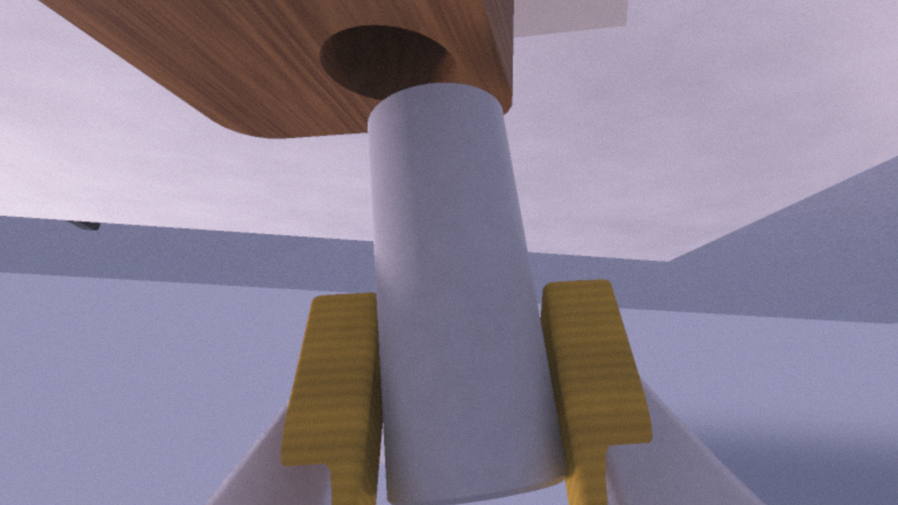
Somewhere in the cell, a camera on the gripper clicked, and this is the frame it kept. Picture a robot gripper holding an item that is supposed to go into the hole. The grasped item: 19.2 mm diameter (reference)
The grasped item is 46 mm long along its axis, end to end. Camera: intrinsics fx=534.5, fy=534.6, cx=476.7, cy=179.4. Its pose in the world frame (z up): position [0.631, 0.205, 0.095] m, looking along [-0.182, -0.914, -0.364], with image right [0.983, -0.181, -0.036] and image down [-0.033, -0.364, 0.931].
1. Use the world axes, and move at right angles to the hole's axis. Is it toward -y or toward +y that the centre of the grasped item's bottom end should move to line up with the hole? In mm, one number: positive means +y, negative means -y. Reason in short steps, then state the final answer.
Move to the right ≈ -7.4 mm, along [0.94, -0.33, 0.00]
Move away from the viewer ≈ 1.1 mm, along [-0.33, -0.94, 0.00]
y: -7.4 × -0.33 + 1.1 × -0.94 = 1.4 mm
Answer: +1.4
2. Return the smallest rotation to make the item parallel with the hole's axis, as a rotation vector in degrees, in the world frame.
[2, -10, 0]
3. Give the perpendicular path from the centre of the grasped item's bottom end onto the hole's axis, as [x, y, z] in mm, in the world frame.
[-7.4, 1.4, 0.0]
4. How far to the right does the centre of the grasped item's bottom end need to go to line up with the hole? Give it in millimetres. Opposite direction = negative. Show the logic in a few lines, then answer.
Tip at (436, 123), hole at (389, 68)
Gap along the axis ≈ 8.9 mm
Pushed straight in, it lands at (440, 70)
Its miss has a component of 50.4 px to the right
Scale that way ≈ 6.79 px/mm
Offset = 50.4 / 6.79 = 7.4 mm
Answer: -7.4
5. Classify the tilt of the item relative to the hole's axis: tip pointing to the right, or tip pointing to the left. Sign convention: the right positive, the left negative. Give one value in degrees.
-9
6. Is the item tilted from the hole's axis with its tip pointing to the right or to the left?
left
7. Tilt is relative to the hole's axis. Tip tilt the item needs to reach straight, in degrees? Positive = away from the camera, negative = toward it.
-6°
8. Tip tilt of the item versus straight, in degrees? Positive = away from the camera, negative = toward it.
+6°
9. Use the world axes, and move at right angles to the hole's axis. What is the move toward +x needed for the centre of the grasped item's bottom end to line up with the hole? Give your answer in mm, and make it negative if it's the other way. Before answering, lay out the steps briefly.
Move to the right ≈ -7.4 mm, along [0.94, -0.33, 0.00]
Move away from the viewer ≈ 1.1 mm, along [-0.33, -0.94, 0.00]
x: -7.4 × 0.94 + 1.1 × -0.33 = -7.3 mm
Answer: -7.3
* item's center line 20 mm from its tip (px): (452, 257)
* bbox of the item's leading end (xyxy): [367, 82, 502, 155]
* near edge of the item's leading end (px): (442, 82)
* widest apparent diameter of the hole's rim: 140 px
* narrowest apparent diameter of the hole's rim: 75 px
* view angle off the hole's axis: 58°
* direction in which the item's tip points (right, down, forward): [-0.13, -0.90, 0.43]
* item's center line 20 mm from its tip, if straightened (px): (426, 261)
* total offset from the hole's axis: 7.5 mm
